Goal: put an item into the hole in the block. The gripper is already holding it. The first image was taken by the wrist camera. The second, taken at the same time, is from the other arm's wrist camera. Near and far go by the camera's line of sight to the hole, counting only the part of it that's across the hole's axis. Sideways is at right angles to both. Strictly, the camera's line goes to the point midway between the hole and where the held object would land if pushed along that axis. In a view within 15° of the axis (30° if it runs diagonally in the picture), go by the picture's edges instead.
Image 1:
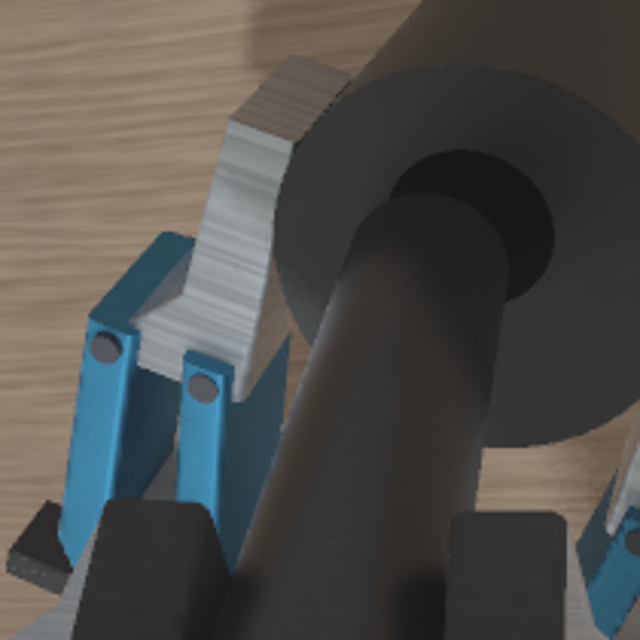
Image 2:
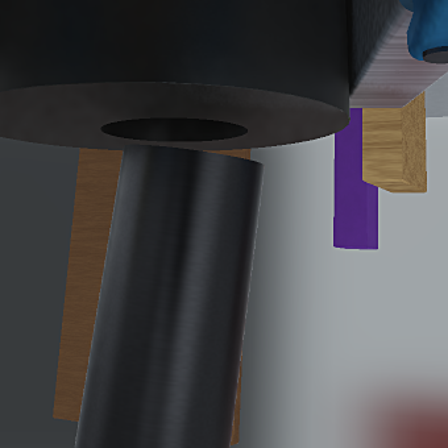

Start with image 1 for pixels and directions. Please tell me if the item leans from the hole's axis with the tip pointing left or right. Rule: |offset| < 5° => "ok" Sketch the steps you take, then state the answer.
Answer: Tip at x=428, y=266
50 mm back along its center line: x=365, y=517
If it were straight, that would be at x=292, y=512
The difference has a component of 67.0 px right
At about 11.08 px/mm, that's 67.0 / 11.08 = 6.0 mm
Its back end leans asin(6.0 / 50) = 7° that way, so its tip points left
Answer: left

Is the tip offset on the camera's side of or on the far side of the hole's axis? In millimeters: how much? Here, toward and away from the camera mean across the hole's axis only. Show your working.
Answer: Image 1: tip at x=428, y=266, hole at x=469, y=230
Image 2: tip at x=194, y=156, hole at x=174, y=130
Let g be the gap along the axis, d the offset away from image 1's camera, and s the offset to the right in image 1
s ≈ -2.3 mm
In image 1 it looks 6.1 mm out along the axis: 0.49 g + 0.87 d + 0.01 s = 6.1
In image 2 it looks 3.4 mm out along the axis: 0.99 g - 0.16 d - 0.02 s = 3.4
Solving: g = 4.1 mm, d = 4.7 mm
Answer: far side, 4.7 mm

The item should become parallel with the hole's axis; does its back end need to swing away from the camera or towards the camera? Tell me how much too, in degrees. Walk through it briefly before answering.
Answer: Tip at x=428, y=266
50 mm back along its center line: x=365, y=517
If it were straight, that would be at x=292, y=512
The difference has a component of 26.7 px towards the camera
At about 8.18 px/mm, that's 26.7 / 8.18 = 3.3 mm
Its back end leans asin(3.3 / 50) = 4° that way, so its tip points away from the camera
Answer: away, 4°
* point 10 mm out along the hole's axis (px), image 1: x=449, y=267
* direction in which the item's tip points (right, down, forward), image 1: [0.02, -0.35, 0.94]
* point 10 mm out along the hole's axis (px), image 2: x=173, y=202
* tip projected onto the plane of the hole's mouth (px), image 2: x=194, y=125
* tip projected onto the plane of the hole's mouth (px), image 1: x=436, y=250

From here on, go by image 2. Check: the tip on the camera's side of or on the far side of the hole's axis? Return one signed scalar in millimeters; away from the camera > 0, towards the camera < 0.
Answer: -4.4

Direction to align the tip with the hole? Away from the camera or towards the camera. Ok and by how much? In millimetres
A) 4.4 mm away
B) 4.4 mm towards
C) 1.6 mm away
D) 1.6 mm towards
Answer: A
